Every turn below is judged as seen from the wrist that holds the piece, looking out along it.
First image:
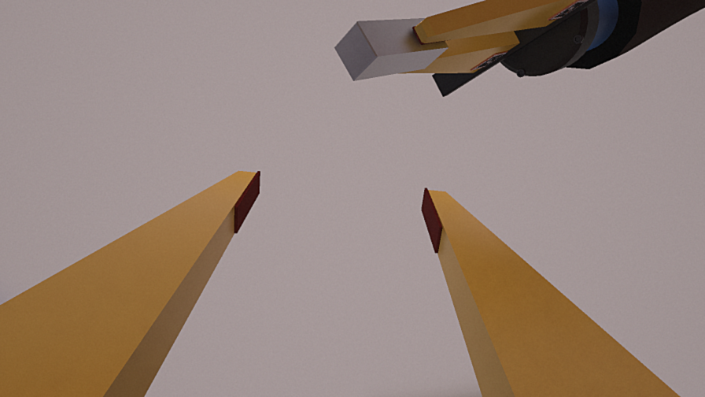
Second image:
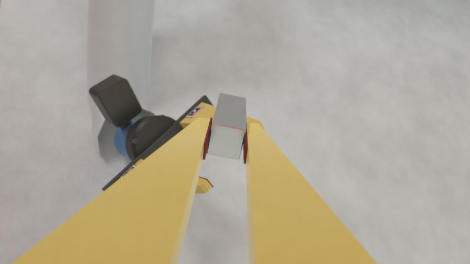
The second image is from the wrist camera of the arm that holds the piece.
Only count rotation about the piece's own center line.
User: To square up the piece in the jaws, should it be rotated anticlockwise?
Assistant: Yes
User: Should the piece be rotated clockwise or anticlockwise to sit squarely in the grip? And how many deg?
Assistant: Anticlockwise, 5°
